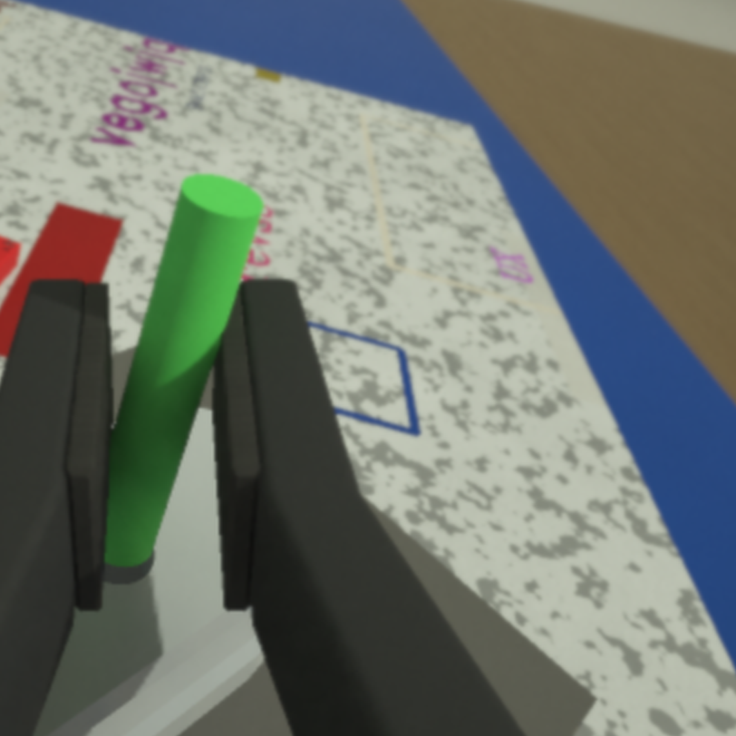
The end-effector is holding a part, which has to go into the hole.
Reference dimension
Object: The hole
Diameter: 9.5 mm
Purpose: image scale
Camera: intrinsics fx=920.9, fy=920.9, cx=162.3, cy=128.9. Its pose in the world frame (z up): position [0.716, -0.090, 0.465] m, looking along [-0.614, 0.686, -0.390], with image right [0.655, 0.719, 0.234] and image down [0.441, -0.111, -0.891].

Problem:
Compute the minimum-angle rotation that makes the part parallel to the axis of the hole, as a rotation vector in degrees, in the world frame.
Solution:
[0, 0, 0]
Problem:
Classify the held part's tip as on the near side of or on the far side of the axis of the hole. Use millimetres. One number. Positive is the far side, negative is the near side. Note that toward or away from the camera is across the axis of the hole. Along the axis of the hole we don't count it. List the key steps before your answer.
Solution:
Tip at [119, 536], hole at [114, 548]
Gap along the axis ≈ 2.7 mm
Pushed straight in, it lands at [114, 553]
Its miss has a component of 4.4 px to the near side
Scale that way ≈ 6.99 px/mm
Offset = 4.4 / 6.99 = 0.6 mm
=> -0.6
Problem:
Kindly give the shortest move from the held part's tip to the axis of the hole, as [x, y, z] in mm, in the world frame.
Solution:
[-0.5, 0.4, 0.0]
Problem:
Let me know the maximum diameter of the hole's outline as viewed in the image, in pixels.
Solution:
82
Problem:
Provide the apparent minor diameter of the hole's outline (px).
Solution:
66
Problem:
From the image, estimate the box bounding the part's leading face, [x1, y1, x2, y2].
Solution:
[84, 508, 154, 566]
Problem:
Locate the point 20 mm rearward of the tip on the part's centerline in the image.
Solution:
[160, 400]
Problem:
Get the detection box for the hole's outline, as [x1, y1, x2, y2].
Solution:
[74, 516, 154, 584]
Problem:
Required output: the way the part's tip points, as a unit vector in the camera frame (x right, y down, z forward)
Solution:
[-0.23, 0.89, 0.39]
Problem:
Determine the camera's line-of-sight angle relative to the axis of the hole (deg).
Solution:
43
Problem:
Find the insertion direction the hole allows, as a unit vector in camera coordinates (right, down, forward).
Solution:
[-0.23, 0.89, 0.39]
